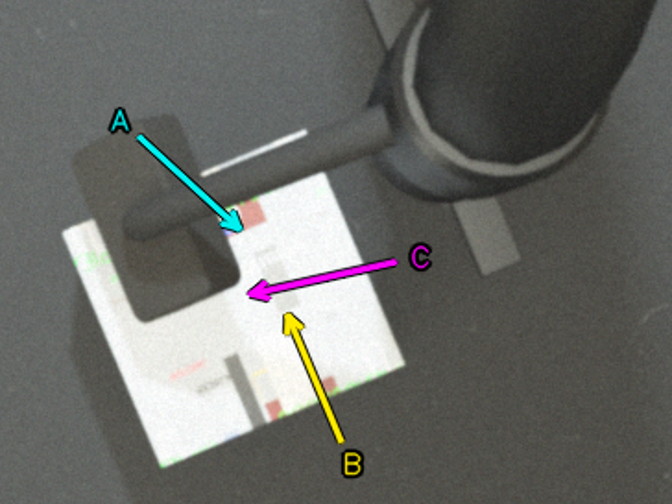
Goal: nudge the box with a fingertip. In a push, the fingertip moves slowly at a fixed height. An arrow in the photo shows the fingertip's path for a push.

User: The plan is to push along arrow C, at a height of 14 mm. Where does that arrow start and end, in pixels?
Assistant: From (394, 262) to (251, 293)

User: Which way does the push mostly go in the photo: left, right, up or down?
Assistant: left

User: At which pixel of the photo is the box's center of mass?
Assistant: (233, 298)

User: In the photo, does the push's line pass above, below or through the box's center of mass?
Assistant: Through it

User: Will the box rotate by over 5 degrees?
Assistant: No
